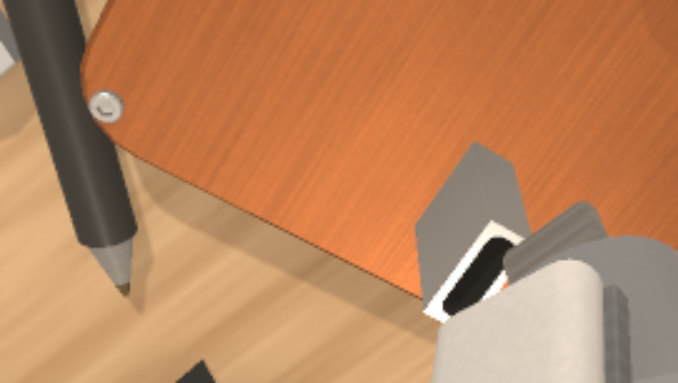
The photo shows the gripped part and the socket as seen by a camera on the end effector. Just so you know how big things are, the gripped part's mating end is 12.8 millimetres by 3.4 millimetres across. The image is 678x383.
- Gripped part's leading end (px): [549, 236]
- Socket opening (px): [478, 278]
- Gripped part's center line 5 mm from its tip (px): [556, 257]
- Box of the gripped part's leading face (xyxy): [504, 201, 595, 270]
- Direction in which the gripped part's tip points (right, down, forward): [-0.19, -0.57, 0.80]
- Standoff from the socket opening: 11.5 mm
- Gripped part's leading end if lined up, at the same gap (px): [487, 327]
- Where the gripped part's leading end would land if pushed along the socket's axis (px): [536, 191]
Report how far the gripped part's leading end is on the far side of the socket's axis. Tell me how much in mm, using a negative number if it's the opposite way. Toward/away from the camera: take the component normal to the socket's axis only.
-10.7
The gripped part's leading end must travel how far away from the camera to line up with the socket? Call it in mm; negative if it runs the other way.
10.7
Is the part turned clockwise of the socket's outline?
Yes.
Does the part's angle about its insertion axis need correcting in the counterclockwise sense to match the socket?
Yes.
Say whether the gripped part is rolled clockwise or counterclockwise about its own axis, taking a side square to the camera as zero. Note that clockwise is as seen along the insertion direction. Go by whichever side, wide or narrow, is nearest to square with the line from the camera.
Counterclockwise
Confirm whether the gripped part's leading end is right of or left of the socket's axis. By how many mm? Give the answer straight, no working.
Right, 9.8 mm
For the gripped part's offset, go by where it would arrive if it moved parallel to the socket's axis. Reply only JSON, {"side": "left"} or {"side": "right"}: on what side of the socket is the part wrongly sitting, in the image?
{"side": "right"}
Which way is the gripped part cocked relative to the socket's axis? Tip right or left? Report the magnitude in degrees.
Left, 1°
